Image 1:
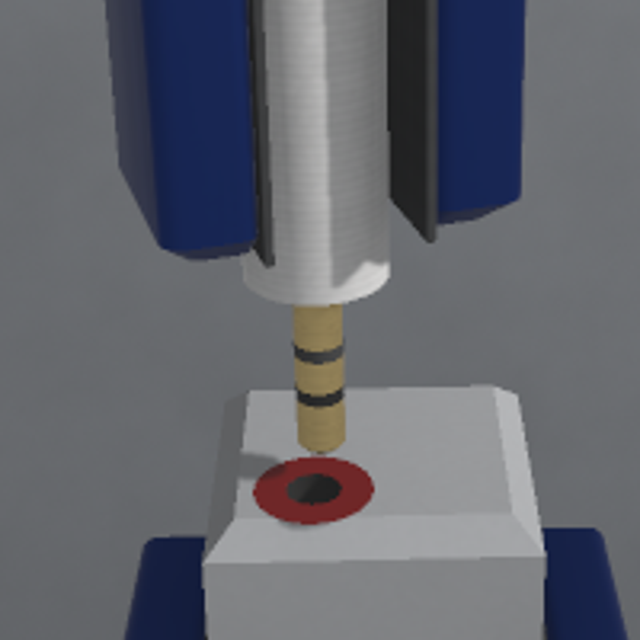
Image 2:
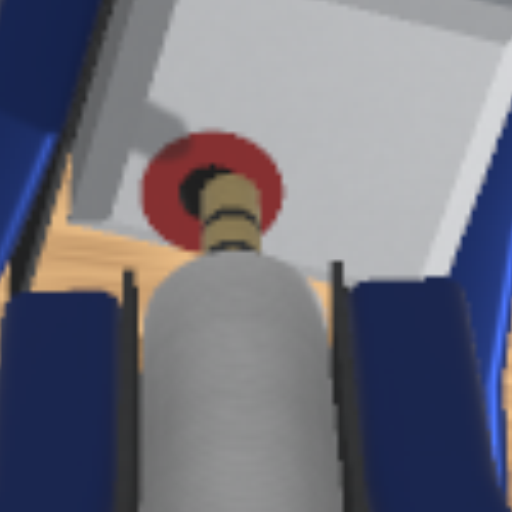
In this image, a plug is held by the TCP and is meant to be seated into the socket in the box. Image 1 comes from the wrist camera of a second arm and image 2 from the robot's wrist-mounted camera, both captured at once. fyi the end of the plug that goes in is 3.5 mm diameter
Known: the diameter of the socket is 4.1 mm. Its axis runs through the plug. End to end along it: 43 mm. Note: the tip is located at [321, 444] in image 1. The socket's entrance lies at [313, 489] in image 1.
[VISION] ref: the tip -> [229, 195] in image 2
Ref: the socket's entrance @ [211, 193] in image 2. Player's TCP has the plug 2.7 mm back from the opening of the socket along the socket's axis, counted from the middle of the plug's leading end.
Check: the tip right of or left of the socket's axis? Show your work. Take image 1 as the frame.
Tip at [321, 444], socket at [313, 489]
Gap along the axis ≈ 2.7 mm
Pushed straight in, it lands at [322, 476]
Its miss has a component of 9.4 px right
Scale that way ≈ 13.71 px/mm
Offset = 9.4 / 13.71 = 0.7 mm
Final answer: Right

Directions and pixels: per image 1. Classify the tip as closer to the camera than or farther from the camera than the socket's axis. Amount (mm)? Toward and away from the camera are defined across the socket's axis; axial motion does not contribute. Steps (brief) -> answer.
Image 1: tip at [321, 444], socket at [313, 489]
Image 2: tip at [229, 195], socket at [211, 193]
Let g be the gap along the axis, d the offset away from image 1's camera, and s the offset to the right in image 1
s ≈ 0.7 mm
In image 1 it looks 3.2 mm out along the axis: 0.83 g + 0.55 d = 3.2
In image 2 it looks 0.1 mm out along the axis: 0.52 g - 0.83 d + 0.21 s = 0.1
Solving: g = 2.7 mm, d = 1.7 mm
Final answer: Farther, 1.7 mm
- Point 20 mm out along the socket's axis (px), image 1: [305, 239]
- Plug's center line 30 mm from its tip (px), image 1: [309, 52]
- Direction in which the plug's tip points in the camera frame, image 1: [0.00, 0.91, 0.42]
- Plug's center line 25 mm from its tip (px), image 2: [239, 450]
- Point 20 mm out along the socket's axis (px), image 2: [216, 386]
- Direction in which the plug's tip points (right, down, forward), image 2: [-0.01, -0.42, 0.91]
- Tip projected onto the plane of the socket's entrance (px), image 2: [229, 171]

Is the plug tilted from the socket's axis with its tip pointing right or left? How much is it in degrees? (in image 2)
0°
